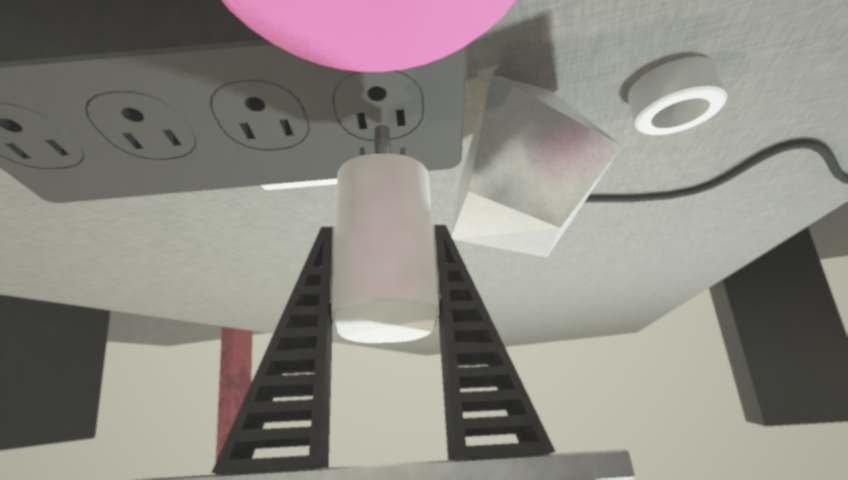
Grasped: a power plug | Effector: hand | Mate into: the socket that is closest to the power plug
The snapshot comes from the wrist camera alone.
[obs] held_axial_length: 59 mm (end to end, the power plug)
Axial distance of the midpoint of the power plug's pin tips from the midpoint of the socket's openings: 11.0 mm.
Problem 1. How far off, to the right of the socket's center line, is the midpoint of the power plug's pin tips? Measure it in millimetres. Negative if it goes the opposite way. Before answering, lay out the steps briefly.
Leading end at (382, 142), socket at (379, 108)
Gap along the axis ≈ 11.0 mm
Pushed straight in, it lands at (381, 116)
Its miss has a component of 1.5 px to the right
Scale that way ≈ 3.14 px/mm
Offset = 1.5 / 3.14 = 0.5 mm
Answer: +0.5
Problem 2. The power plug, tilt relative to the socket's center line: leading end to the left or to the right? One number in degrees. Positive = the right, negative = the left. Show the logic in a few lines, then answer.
Leading end at (382, 142)
50 mm back along its center line: (385, 290)
If it were straight, that would be at (389, 290)
The difference has a component of 3.9 px to the left
At about 3.88 px/mm, that's 3.9 / 3.88 = 1.0 mm
Its tail end leans asin(1.0 / 50) = 1° that way, so its leading end points to the right
Answer: +1
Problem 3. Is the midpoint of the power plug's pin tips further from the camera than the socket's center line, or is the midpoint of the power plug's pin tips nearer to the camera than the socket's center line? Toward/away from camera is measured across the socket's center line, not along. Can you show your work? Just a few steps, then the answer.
Leading end at (382, 142), socket at (379, 108)
Gap along the axis ≈ 11.0 mm
Pushed straight in, it lands at (381, 116)
Its miss has a component of 8.4 px further from the camera
Scale that way ≈ 2.29 px/mm
Offset = 8.4 / 2.29 = 3.7 mm
Answer: further
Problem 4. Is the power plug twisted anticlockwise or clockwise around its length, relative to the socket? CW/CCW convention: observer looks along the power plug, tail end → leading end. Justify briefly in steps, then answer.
Across its leading end, its midline runs from (359, 142) to (405, 142)
Matched to the socket, that would run from (359, 144) to (405, 140)
So it's rolled about 6° clockwise
Answer: clockwise
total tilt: 1 degree
